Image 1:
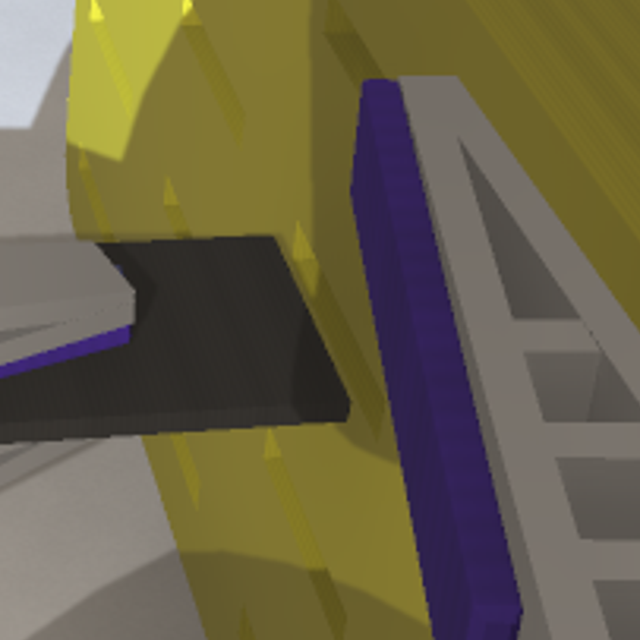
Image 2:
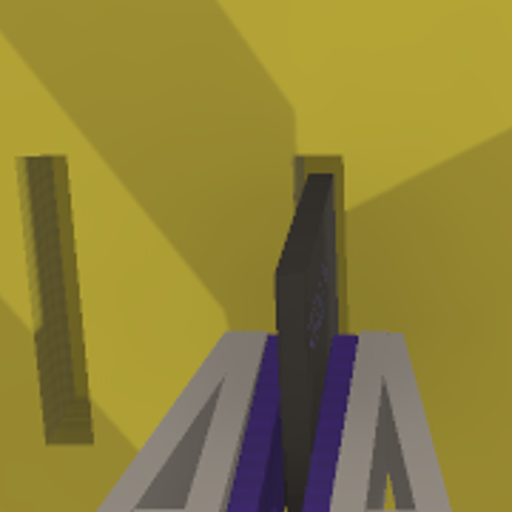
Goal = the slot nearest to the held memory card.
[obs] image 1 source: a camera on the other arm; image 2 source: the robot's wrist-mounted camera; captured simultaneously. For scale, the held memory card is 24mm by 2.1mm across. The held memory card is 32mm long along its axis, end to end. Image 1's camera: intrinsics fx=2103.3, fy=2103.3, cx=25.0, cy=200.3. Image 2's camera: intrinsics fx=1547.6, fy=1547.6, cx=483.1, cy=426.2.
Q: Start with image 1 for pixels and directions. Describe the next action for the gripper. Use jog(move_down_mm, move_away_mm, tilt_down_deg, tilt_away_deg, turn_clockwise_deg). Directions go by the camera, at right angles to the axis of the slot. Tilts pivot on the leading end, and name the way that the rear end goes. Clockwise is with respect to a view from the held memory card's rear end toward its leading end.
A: jog(0.4, 0.2, 0, 0, 0)
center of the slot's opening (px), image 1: (335, 325)
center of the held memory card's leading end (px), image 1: (309, 323)
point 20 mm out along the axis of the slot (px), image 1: (104, 339)
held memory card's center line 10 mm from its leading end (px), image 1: (194, 329)
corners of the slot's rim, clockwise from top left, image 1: (297, 219), (385, 401), (378, 444), (291, 259)
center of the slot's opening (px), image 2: (322, 303)
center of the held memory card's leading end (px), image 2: (326, 310)
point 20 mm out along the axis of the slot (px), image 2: (306, 379)
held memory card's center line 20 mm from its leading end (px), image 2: (310, 388)
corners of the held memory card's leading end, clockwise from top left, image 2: (308, 172), (333, 172), (342, 439), (318, 440)
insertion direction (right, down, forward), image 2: [-0.04, -0.36, 0.93]
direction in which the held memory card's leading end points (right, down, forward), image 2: [-0.04, -0.36, 0.93]
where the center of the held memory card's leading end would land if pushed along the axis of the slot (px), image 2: (327, 302)
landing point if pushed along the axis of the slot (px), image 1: (335, 321)
